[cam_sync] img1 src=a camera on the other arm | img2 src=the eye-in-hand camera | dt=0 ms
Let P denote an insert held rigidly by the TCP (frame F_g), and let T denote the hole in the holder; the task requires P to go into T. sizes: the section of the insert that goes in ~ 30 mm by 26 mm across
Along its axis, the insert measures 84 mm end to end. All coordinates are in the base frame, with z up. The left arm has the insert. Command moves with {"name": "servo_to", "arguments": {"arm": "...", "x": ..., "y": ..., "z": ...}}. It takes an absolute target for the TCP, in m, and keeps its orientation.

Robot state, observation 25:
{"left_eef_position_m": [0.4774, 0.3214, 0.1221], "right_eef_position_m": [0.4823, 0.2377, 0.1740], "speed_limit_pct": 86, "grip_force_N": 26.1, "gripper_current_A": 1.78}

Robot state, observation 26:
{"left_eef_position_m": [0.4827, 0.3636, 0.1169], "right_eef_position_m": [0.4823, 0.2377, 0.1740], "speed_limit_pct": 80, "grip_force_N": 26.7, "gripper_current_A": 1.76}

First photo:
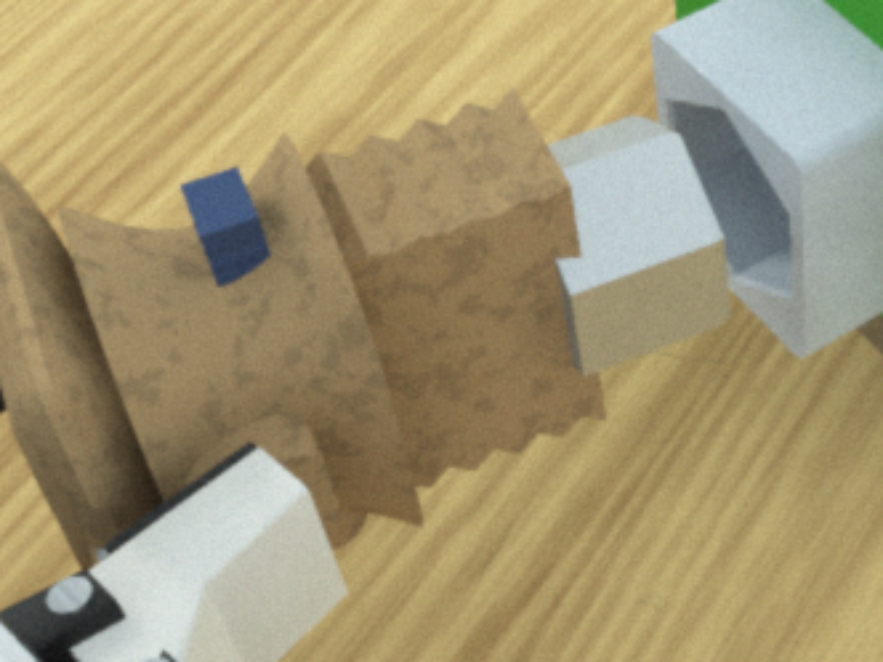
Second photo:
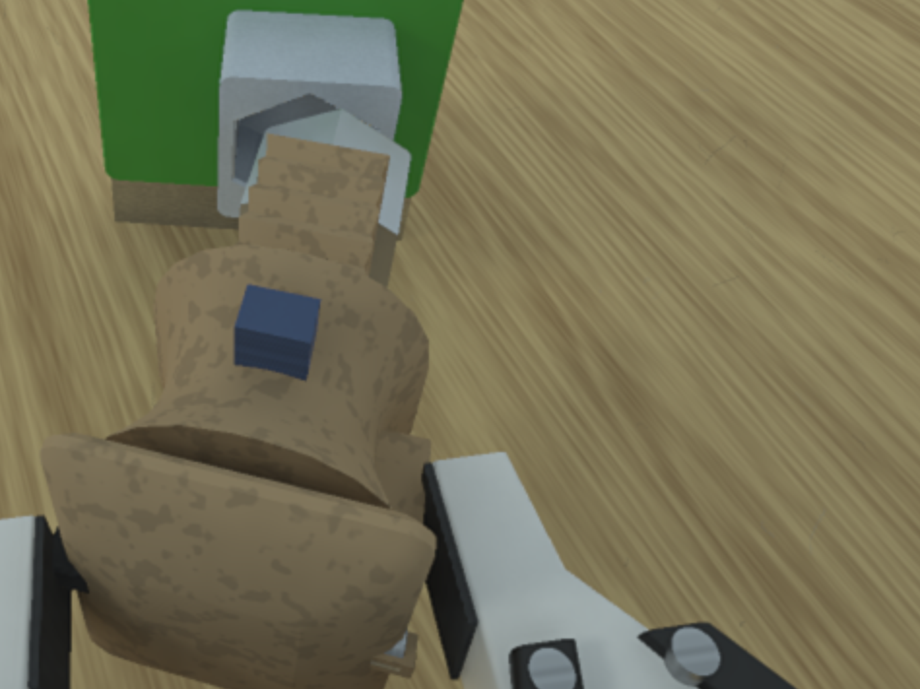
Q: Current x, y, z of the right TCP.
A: [0.4823, 0.2377, 0.1740]
